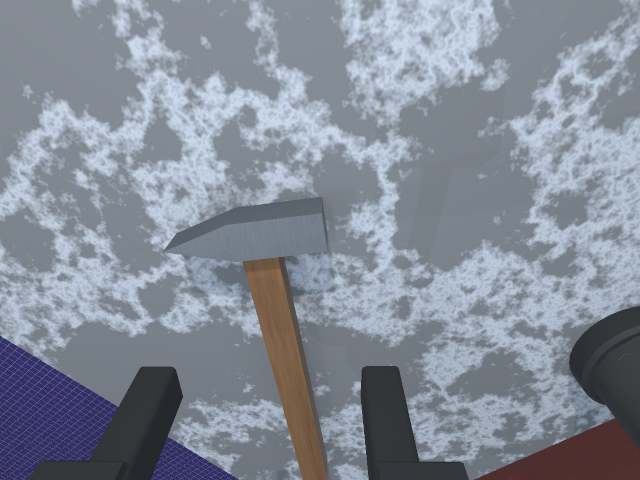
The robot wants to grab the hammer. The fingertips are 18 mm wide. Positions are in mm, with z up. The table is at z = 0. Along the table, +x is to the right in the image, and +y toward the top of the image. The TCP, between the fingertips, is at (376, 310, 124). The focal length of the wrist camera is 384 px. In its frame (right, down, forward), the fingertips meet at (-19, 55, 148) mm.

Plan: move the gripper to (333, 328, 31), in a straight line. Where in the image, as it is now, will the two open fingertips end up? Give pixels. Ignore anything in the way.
(153, 232) and (274, 231)

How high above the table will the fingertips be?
31 mm

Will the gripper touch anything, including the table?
No.

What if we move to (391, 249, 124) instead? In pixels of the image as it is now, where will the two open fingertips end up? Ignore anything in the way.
(234, 476) and (386, 477)

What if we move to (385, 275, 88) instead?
(232, 374) and (369, 374)

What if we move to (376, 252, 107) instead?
(211, 438) and (352, 438)

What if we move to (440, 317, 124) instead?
(345, 372) and (532, 371)
